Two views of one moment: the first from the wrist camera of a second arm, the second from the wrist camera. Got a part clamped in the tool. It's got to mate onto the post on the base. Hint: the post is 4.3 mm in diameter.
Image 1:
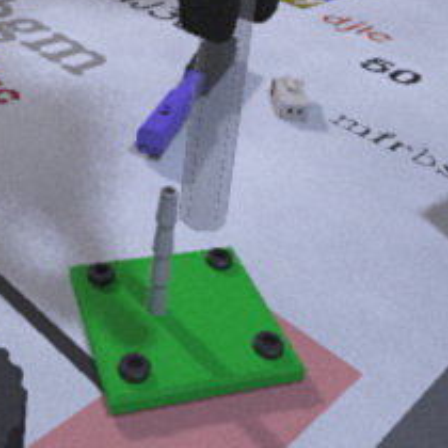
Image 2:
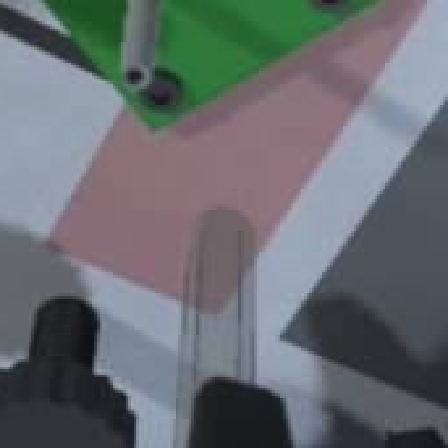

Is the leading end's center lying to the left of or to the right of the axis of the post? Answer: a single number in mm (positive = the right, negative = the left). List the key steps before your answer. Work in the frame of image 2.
Leading end at (221, 235), post at (135, 77)
Gap along the axis ≈ 7.5 mm
Pushed straight on, it lands at (222, 199)
Its miss has a component of 96.0 px to the right
Scale that way ≈ 8.58 px/mm
Offset = 96.0 / 8.58 = 11.2 mm
So: 11.2

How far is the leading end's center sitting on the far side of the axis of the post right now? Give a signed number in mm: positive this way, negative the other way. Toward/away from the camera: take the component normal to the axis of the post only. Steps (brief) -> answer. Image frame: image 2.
Image 2: leading end at (221, 235), post at (135, 77)
Image 1: leading end at (201, 218), post at (169, 190)
Let g be the gap along the axis, d the offset away from image 2's camera, and s the offset to the right in image 2
s ≈ 11.2 mm
In image 2 it looks 16.8 mm out along the axis: 0.5 g + 0.87 d - 0.05 s = 16.8
In image 1 it looks -3.6 mm out along the axis: 0.84 g - 0.51 d - 0.16 s = -3.6
Solving: g = 7.4 mm, d = 15.7 mm
So: 15.7
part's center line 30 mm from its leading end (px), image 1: (222, 53)
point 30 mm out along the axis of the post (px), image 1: (185, 47)
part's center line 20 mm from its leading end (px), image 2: (217, 343)
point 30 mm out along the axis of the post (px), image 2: (116, 227)
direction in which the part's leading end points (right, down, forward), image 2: [-0.05, -0.59, 0.80]
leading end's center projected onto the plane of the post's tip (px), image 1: (197, 256)
